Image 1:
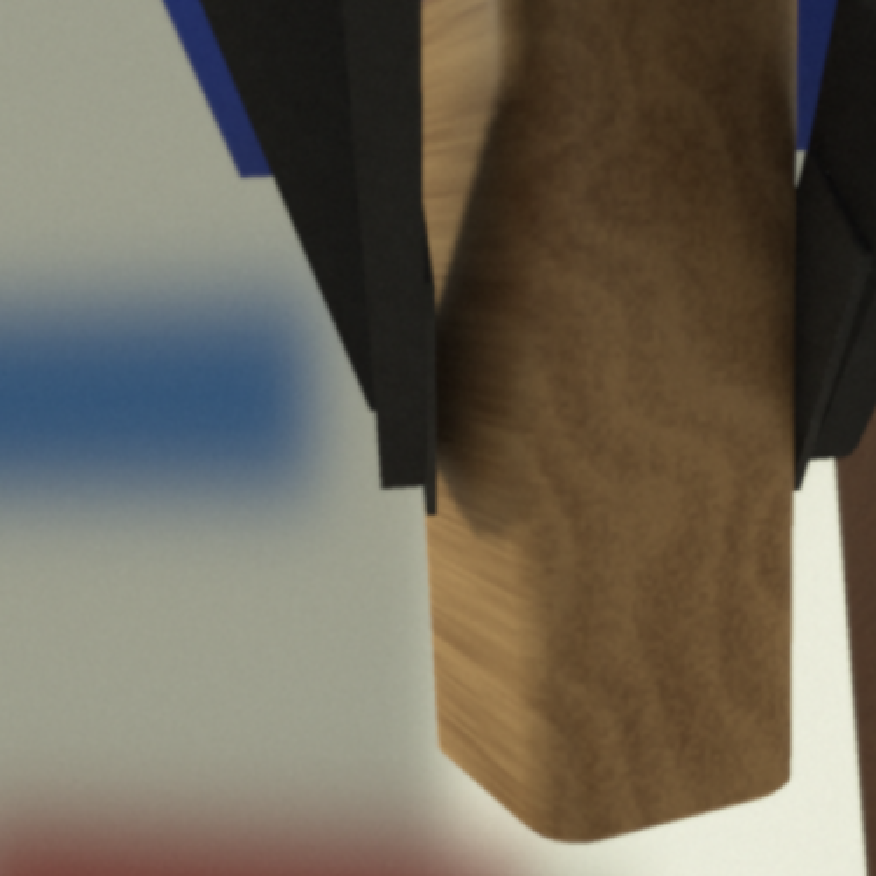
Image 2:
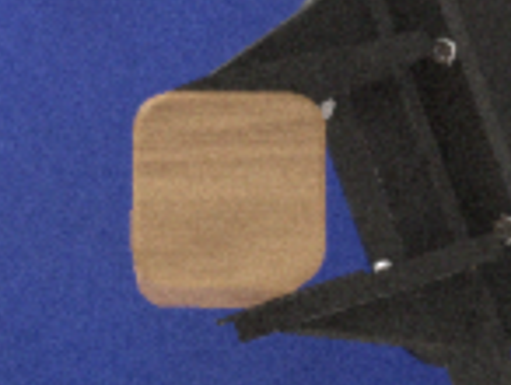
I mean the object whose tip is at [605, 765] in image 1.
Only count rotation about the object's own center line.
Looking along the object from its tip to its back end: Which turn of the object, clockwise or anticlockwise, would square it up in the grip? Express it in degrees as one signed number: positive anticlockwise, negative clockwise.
20
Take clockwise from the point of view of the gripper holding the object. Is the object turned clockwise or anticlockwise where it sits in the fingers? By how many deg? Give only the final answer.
20 degrees anticlockwise
